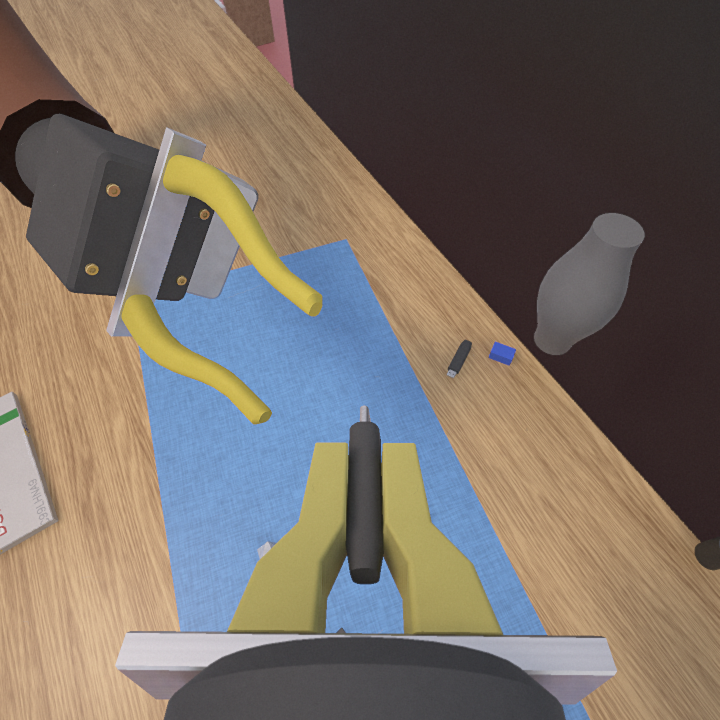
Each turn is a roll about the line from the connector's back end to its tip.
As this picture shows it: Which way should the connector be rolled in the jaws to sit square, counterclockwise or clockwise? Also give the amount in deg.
Clockwise, 6.7 degrees
